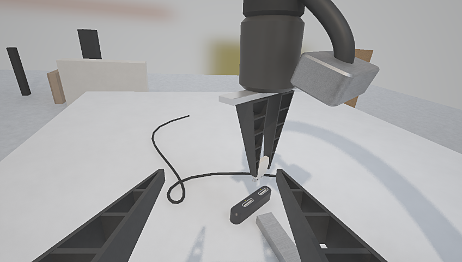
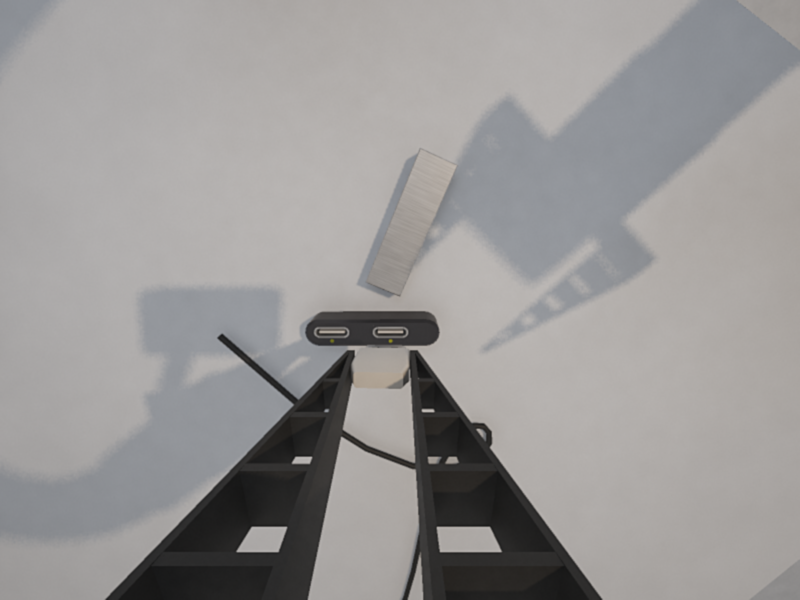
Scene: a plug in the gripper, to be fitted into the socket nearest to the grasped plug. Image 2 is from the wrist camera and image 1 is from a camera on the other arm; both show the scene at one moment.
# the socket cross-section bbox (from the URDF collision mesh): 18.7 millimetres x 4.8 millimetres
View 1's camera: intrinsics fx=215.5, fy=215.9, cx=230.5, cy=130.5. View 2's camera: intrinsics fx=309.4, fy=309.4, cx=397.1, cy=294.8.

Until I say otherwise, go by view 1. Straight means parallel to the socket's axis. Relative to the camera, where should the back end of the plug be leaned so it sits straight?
Away from the camera
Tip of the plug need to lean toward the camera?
Yes
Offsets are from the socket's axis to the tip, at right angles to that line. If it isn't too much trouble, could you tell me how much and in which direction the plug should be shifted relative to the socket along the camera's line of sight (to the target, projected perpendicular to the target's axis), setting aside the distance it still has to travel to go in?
5.0 mm away from the camera
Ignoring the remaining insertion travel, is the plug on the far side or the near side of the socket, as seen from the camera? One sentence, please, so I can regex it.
It is on the near side.
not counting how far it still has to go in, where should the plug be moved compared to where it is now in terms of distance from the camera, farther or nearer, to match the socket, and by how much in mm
farther, 5.0 mm
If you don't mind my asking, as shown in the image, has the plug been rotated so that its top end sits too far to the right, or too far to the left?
Its top end sits 5° too far to the right.
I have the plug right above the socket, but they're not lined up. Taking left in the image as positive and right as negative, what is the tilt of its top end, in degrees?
-5°
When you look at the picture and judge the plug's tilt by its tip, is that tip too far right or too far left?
The tip is too far left.
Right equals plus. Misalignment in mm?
7.8 mm
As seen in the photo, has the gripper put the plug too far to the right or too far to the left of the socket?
It has put it too far to the right.
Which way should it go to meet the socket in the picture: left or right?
Left
